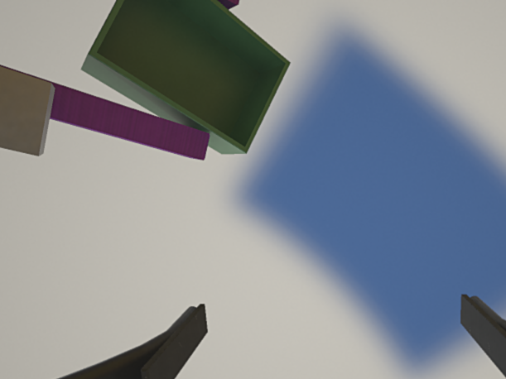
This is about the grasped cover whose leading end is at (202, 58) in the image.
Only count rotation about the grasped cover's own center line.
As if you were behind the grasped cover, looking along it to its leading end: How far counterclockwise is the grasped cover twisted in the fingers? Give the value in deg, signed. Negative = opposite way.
15
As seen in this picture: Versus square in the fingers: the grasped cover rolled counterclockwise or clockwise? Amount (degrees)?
Clockwise, 15°
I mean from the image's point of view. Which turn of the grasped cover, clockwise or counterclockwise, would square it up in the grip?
Counterclockwise
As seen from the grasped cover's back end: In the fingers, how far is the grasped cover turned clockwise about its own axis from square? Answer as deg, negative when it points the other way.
-15
